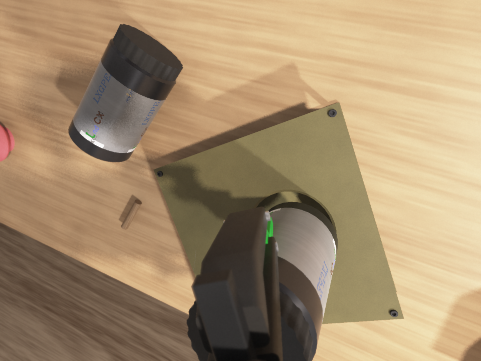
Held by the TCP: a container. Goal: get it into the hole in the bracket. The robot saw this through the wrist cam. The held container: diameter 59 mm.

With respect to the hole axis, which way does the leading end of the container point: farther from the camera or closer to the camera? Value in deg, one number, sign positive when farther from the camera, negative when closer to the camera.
-3
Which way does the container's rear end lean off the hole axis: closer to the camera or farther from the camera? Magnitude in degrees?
3 deg farther
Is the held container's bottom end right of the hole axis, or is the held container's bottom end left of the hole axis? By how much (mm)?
6.4 mm right
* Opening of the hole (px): (289,232)
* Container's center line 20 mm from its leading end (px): (290,251)
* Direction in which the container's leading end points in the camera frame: [0.40, -0.27, 0.87]
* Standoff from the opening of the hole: 9.6 mm
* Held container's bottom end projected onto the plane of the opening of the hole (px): (298,232)
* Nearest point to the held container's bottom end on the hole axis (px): (287,237)
